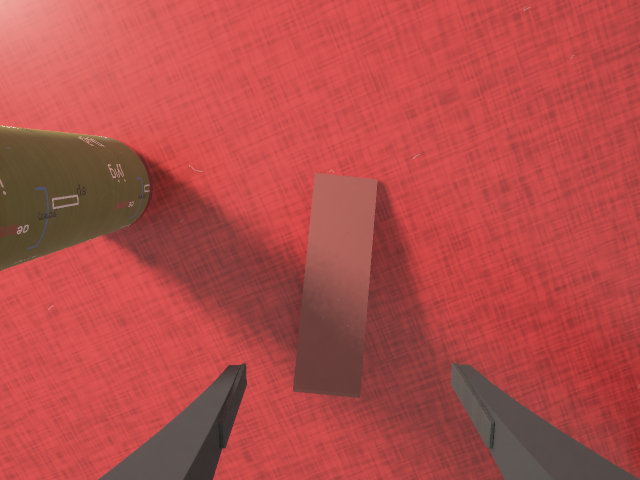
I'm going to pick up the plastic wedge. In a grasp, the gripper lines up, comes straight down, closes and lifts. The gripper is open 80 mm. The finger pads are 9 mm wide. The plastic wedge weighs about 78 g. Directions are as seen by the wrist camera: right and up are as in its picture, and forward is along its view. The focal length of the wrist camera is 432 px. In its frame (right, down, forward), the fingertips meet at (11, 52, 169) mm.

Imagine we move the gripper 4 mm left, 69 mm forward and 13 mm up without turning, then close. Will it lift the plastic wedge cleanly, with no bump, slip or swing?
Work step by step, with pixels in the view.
Open fingertips: (260, 311) and (405, 311)
Their height above the table: 21 mm
Way in: clear.
The fingers overlap it by 9 mm from their tips.
Width at the pads: 35 mm
Once gripped, the pads press on it about 5° from head-on.
Weight: about 78 g
Center of mass: (333, 305), 1 mm horizontally from the middle of where it's gripped
The pads can hold that.
Answer: Yes.

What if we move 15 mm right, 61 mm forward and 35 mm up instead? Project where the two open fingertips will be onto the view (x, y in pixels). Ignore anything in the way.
(295, 273) and (445, 272)

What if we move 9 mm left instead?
(224, 373) and (429, 373)

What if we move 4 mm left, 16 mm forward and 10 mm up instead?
(243, 338) and (429, 337)

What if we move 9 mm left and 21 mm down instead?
(223, 427) and (428, 426)

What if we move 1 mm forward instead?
(247, 373) and (450, 372)

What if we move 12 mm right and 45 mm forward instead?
(285, 345) and (447, 345)

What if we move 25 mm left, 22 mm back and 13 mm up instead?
(163, 355) and (398, 354)

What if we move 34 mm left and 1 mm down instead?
(160, 376) and (365, 375)
